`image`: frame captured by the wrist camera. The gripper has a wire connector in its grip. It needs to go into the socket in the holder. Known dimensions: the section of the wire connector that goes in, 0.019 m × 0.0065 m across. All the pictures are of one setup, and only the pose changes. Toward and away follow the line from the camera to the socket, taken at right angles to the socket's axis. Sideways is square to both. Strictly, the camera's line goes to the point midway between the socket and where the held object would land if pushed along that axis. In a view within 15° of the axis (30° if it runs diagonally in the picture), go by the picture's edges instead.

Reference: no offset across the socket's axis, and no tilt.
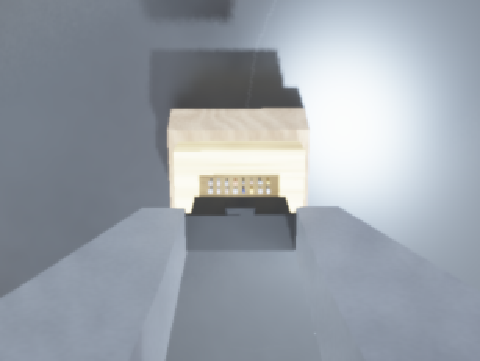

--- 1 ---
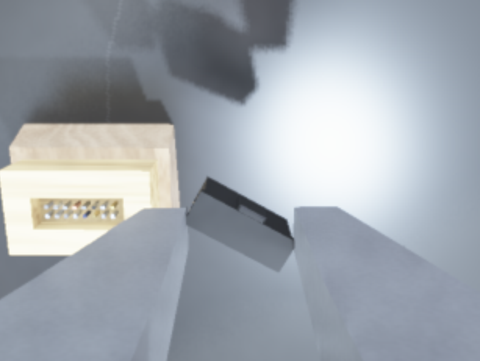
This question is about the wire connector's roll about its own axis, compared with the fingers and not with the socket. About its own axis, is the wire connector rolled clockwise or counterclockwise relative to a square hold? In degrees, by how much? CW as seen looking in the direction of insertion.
Clockwise, 30°
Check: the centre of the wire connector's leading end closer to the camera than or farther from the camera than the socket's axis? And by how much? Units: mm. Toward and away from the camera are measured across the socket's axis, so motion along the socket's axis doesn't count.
Closer, 17 mm
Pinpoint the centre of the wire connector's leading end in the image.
(240, 210)
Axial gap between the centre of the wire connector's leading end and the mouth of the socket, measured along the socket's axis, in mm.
0 mm

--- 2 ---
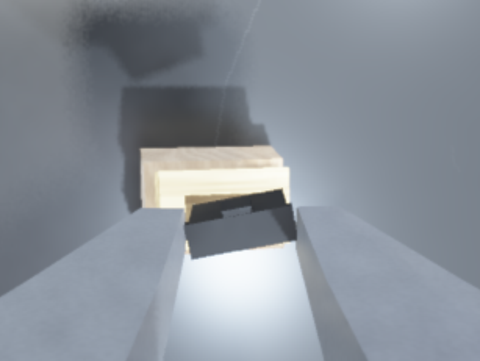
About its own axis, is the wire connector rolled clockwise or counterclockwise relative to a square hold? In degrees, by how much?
Counterclockwise, 11°
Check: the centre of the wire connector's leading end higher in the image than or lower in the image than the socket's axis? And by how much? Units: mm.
0 mm
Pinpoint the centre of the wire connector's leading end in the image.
(240, 210)
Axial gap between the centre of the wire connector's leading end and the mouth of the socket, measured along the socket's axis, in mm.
Unclear from nearly end-on: probably 3 to 17 mm. A look from the side would settle it.

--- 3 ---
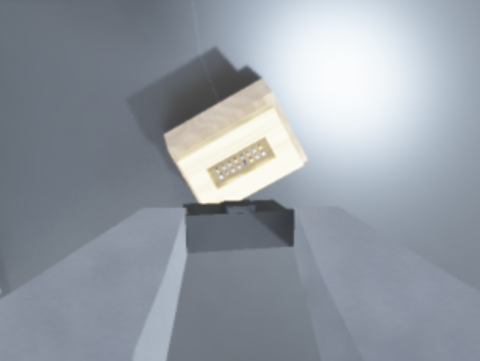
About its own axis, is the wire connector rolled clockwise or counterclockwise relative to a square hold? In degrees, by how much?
Counterclockwise, 1°
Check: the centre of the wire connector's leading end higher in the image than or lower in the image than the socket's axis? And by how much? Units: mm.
Lower, 2 mm
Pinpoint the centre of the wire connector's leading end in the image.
(228, 216)
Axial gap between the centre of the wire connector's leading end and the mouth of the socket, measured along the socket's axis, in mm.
Unclear from nearly end-on: probably 31 to 49 mm. A look from the side would settle it.
